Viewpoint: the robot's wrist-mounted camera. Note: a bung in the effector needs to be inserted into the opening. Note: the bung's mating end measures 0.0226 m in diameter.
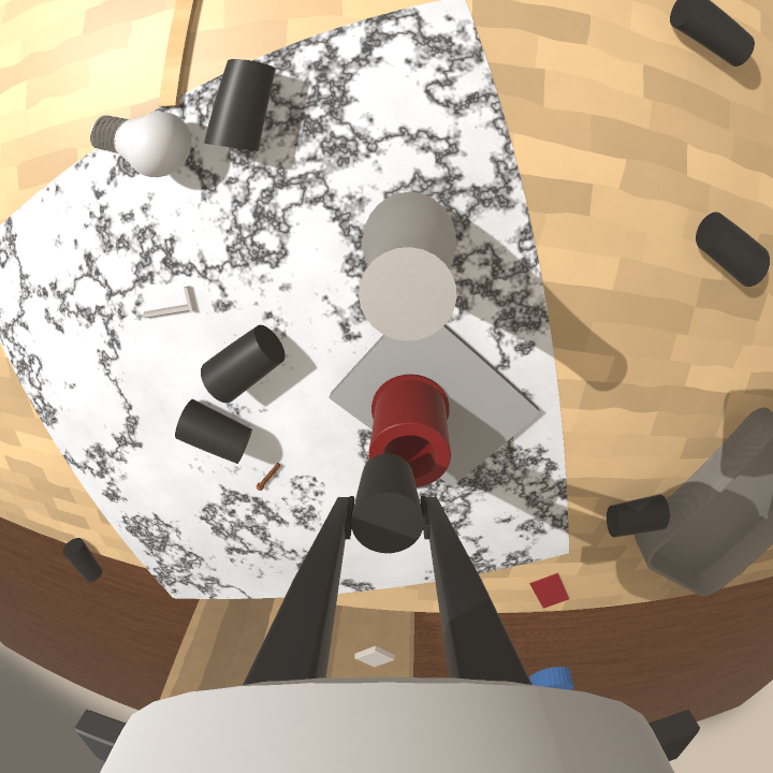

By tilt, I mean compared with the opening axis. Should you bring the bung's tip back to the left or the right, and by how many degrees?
The right, 2.6°
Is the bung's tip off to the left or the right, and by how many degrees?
The left, 2.6°
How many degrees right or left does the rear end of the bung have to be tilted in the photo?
2.6° left.
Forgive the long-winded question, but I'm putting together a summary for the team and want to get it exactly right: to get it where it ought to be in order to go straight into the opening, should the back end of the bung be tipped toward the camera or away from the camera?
Away
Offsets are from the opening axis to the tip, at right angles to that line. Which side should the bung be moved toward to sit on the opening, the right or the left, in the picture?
right
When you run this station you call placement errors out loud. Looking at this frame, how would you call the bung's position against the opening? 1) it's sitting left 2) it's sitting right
1
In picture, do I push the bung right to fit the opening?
Yes
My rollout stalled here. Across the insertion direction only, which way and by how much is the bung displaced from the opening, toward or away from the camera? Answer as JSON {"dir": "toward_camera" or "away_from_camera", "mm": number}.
{"dir": "away_from_camera", "mm": 3.7}
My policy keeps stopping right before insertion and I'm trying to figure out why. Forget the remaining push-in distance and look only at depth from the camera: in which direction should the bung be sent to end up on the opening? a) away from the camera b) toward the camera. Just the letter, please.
b
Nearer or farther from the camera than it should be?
farther
